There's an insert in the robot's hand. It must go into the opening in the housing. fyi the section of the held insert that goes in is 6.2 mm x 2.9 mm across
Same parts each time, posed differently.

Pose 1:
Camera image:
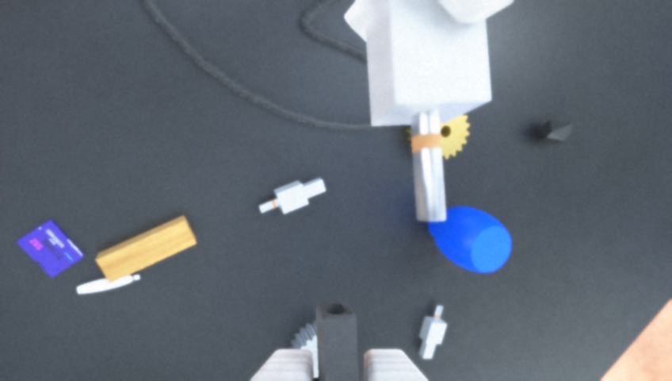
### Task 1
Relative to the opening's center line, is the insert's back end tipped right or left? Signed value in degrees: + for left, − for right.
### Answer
2

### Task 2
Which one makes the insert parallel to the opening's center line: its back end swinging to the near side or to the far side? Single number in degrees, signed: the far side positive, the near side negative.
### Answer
-4
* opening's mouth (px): (334, 308)

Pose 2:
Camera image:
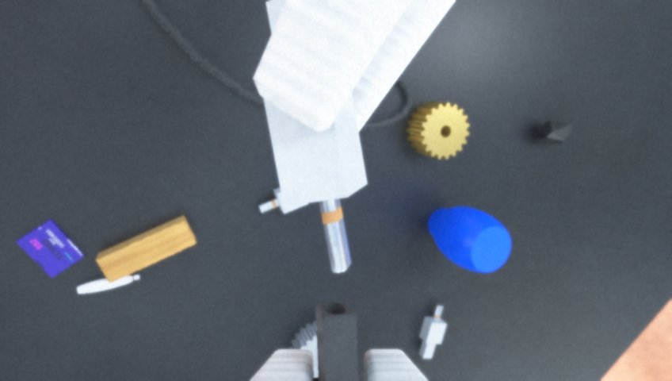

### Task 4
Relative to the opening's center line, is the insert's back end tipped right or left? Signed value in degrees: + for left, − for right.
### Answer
8

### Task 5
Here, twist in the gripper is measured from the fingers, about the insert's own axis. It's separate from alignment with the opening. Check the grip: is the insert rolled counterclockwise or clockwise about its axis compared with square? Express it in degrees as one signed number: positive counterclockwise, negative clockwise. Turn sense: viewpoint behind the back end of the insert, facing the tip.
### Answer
-10

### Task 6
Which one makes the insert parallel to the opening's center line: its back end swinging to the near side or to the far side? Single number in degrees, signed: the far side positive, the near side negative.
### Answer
3
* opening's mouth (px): (334, 308)

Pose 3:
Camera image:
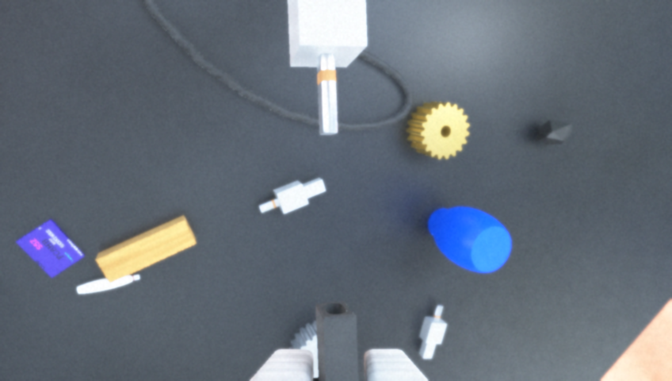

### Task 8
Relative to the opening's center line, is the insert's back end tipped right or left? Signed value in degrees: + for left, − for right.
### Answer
0

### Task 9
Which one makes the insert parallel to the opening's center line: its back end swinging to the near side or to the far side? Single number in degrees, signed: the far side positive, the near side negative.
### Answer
0
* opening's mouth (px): (334, 308)

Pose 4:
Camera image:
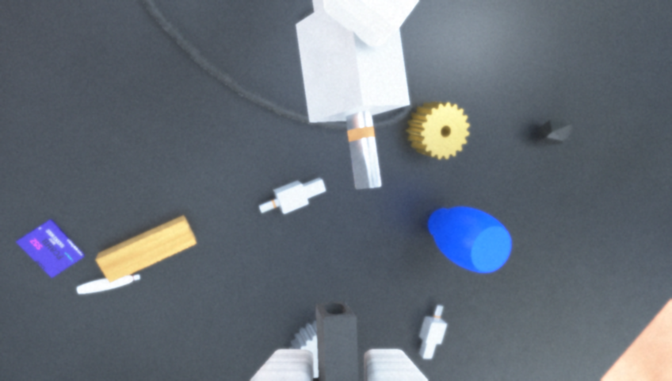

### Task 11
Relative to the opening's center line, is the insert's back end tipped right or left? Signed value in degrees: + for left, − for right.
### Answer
6

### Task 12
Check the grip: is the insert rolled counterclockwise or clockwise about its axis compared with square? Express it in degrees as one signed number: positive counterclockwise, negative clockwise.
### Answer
27

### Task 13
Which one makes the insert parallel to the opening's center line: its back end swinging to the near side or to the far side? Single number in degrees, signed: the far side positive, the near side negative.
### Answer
-1
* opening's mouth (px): (334, 308)

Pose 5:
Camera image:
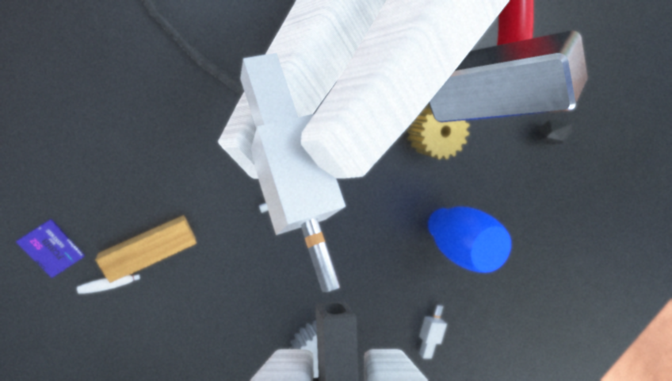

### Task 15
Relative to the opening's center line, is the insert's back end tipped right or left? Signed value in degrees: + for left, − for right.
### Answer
16

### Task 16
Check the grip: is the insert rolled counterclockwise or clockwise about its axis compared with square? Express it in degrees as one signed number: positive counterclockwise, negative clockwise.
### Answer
-29

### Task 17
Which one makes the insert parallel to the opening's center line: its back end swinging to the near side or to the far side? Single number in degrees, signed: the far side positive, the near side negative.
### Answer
-11
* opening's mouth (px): (334, 308)

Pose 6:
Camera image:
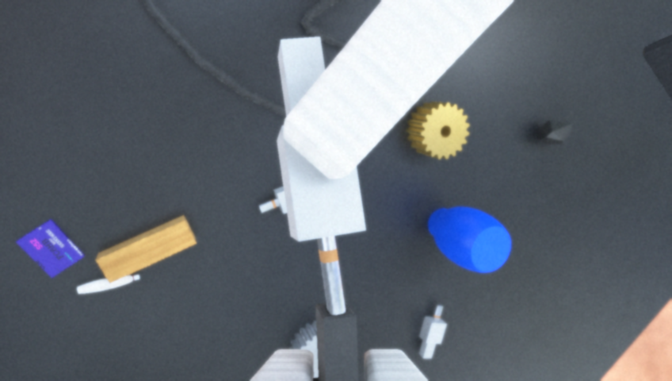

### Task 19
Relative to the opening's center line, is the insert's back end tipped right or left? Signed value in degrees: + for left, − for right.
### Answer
6

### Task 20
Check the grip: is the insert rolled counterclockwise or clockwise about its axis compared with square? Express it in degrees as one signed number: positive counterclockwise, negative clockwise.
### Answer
2

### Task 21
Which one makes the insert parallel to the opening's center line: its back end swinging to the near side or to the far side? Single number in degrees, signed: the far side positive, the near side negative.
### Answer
-4
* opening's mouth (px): (334, 308)

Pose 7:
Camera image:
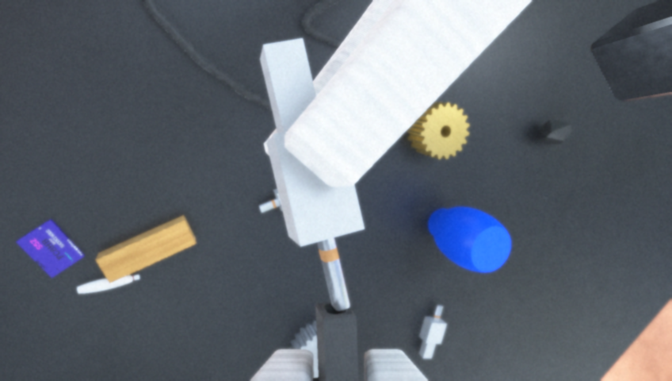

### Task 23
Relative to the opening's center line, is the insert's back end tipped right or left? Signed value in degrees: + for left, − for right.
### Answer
11

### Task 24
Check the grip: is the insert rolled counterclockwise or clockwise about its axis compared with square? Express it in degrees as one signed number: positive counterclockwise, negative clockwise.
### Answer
-3

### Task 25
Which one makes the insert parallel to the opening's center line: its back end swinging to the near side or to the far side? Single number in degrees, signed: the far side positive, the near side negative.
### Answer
1
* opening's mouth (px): (334, 308)

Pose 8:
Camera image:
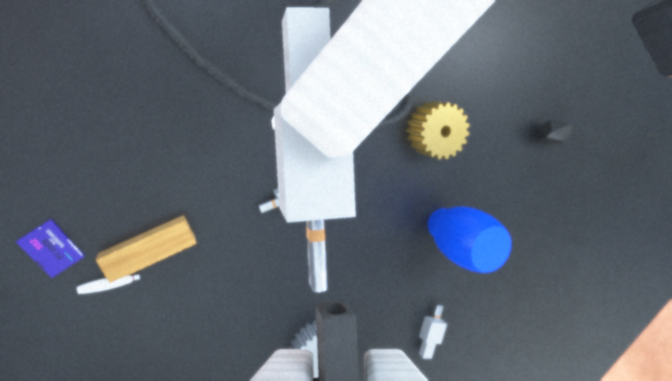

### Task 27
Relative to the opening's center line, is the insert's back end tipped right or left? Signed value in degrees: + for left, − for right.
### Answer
1

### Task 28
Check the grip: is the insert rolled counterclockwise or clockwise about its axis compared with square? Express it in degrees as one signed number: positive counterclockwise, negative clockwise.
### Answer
0

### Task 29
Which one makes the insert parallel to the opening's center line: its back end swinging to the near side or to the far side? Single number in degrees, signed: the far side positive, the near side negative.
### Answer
4
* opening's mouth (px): (334, 308)
